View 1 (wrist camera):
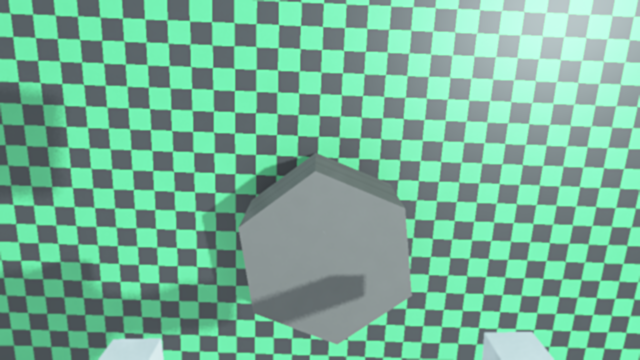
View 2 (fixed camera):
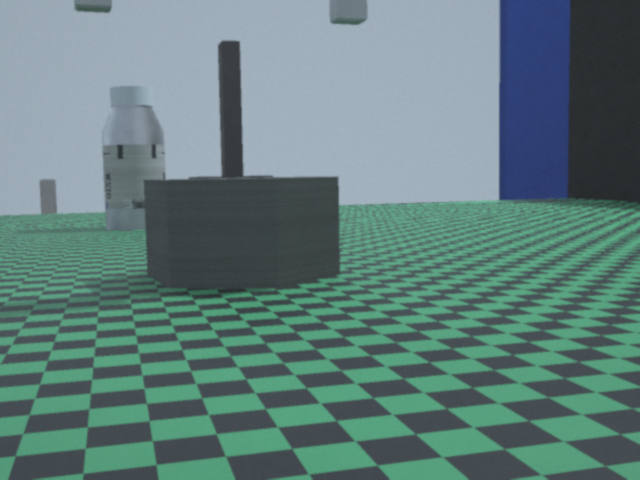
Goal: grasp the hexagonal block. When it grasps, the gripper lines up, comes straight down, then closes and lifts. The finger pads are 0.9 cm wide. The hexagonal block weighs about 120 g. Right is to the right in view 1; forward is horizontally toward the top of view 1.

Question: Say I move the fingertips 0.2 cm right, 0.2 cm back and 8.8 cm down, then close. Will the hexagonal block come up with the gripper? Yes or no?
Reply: Yes

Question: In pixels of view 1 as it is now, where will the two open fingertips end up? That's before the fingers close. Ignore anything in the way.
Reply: [233, 236] and [418, 232]

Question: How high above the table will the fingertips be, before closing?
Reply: 1.0 cm
